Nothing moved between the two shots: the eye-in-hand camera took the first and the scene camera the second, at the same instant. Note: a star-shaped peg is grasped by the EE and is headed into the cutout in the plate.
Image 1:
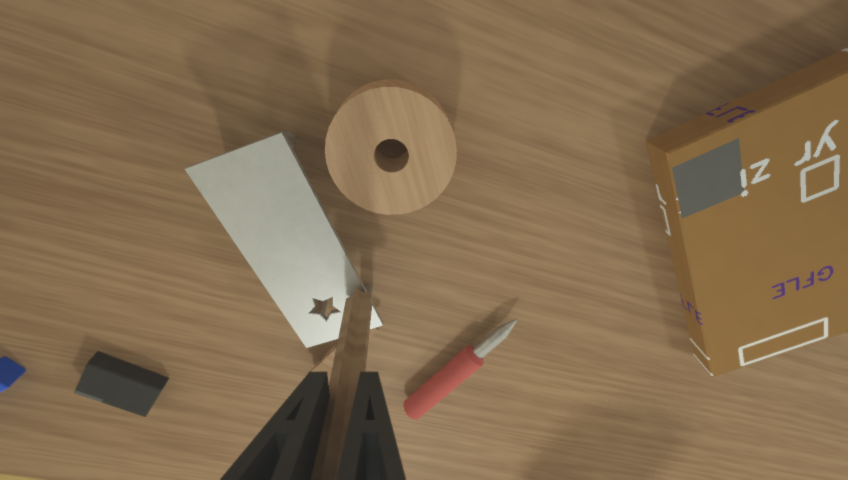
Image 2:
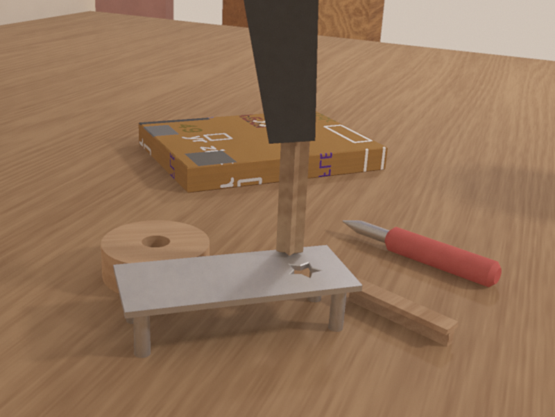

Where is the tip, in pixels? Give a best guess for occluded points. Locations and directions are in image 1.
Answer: (360, 297)
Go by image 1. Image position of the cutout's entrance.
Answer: (324, 308)
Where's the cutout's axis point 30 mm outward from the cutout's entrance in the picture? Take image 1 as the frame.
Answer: (307, 374)
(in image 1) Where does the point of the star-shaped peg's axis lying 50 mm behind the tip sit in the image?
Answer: (342, 421)
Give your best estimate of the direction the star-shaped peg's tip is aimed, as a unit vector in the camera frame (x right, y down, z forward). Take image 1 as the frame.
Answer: [-0.04, -0.49, 0.87]
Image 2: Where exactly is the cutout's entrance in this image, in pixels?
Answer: (303, 269)
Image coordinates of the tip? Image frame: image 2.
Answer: (289, 251)
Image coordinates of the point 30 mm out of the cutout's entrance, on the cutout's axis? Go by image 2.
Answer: (310, 185)
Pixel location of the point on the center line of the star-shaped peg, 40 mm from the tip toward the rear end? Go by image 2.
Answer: (295, 142)
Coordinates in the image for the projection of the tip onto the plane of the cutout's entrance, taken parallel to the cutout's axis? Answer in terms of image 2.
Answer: (289, 251)
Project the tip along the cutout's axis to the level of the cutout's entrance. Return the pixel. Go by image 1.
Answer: (360, 296)
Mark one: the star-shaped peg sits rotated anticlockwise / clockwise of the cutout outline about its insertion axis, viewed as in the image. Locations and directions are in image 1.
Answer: clockwise
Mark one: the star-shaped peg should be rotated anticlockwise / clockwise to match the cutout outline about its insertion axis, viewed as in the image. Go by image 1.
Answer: anticlockwise
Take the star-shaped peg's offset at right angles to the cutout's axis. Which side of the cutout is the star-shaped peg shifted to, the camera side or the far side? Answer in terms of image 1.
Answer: The camera side, 8.0 mm.
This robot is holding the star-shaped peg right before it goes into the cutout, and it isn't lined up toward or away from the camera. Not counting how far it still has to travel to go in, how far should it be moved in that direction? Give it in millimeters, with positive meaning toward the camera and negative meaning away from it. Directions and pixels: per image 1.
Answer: -8.0 mm
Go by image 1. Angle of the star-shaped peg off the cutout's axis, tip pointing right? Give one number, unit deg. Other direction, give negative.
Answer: 0
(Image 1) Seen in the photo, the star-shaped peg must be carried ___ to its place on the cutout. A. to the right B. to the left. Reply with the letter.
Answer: B
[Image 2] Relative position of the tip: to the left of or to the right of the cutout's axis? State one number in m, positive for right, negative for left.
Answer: -0.0054
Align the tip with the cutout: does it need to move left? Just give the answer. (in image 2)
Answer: no
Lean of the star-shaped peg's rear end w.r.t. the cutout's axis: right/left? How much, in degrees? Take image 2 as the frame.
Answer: left, 1°
